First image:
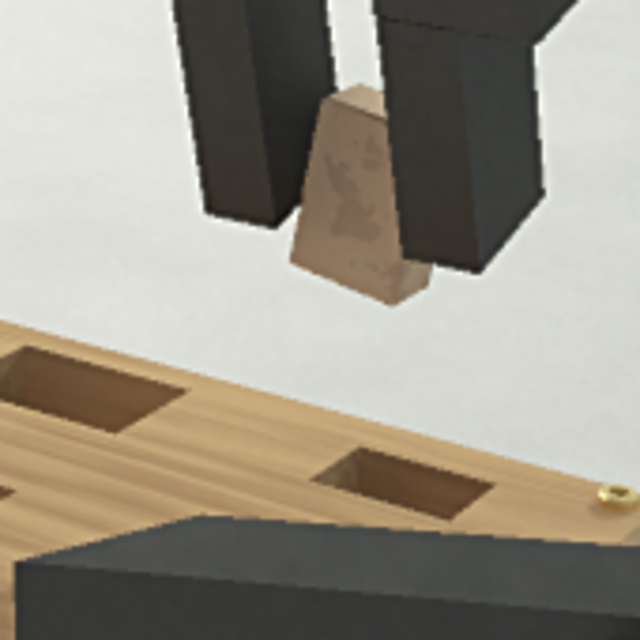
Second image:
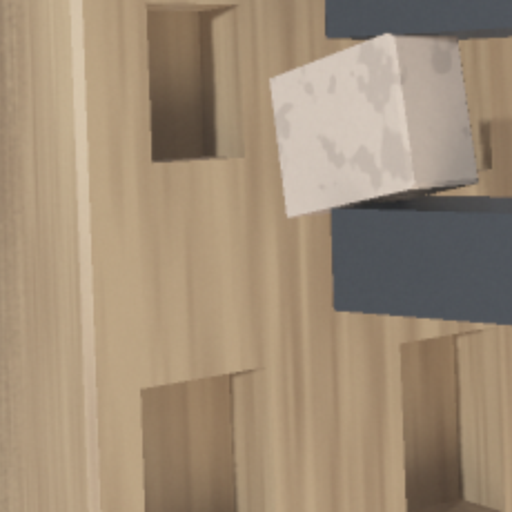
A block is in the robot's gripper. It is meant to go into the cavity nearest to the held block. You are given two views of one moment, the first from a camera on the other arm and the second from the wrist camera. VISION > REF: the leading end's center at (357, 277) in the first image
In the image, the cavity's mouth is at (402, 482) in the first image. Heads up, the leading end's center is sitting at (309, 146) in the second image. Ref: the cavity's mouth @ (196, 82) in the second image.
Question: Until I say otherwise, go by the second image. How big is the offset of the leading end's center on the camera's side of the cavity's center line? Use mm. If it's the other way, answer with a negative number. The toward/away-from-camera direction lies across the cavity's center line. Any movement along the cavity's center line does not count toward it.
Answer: 0.5
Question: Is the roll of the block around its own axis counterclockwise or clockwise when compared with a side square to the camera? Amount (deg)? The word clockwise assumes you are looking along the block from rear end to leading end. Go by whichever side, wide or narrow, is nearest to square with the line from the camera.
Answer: Clockwise, 11 deg
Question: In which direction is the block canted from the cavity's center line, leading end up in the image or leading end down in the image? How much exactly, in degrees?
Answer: Down, 9 deg
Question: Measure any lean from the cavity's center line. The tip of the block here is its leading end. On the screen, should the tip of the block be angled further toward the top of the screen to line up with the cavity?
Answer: Yes
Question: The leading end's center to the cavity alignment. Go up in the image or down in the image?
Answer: Up
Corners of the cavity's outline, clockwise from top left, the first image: (308, 480), (359, 446), (497, 484), (449, 521)
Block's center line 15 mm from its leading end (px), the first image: (382, 166)
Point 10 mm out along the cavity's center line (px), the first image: (407, 407)
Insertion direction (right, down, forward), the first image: [-0.03, 0.96, 0.29]
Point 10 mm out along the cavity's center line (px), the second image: (238, 78)
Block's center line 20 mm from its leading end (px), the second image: (420, 113)
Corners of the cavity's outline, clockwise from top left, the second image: (146, 2), (239, 4), (244, 157), (151, 163)
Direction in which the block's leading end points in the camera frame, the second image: [-0.61, 0.19, 0.77]
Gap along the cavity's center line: 25.1 mm
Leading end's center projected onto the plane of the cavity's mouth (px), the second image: (196, 147)
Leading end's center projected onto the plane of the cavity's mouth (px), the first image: (347, 465)
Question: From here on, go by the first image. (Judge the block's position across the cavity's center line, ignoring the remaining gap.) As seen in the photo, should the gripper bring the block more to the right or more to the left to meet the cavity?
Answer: It should bring it more to the right.
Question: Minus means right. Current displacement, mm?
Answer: 7.1 mm
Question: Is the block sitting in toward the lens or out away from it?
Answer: out
